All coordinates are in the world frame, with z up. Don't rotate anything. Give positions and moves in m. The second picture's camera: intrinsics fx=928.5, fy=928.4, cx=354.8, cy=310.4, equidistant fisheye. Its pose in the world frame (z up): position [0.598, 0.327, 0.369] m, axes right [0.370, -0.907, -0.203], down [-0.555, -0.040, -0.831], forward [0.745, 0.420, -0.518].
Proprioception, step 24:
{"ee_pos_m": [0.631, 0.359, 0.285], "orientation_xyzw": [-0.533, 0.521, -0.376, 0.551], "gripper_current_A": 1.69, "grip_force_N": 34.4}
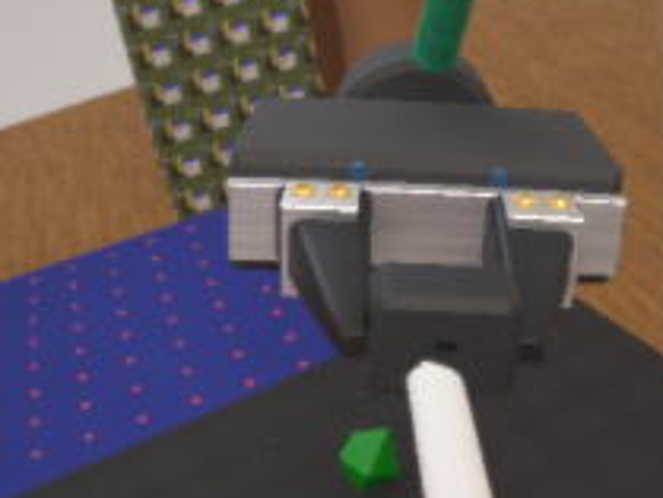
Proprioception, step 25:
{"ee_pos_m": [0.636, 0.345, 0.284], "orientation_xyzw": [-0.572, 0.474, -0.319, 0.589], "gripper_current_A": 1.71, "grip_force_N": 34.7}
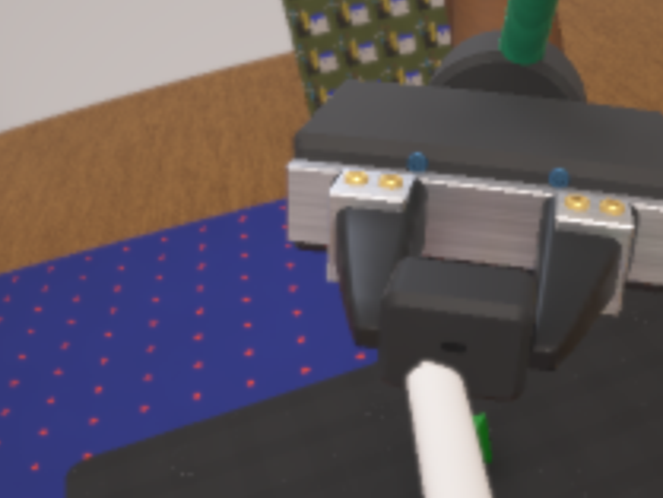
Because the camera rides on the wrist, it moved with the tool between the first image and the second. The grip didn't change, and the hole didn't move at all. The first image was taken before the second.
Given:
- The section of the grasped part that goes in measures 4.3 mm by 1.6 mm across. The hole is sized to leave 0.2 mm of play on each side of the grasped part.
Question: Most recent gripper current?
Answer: 1.71 A

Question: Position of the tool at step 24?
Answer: [0.631, 0.359, 0.285]
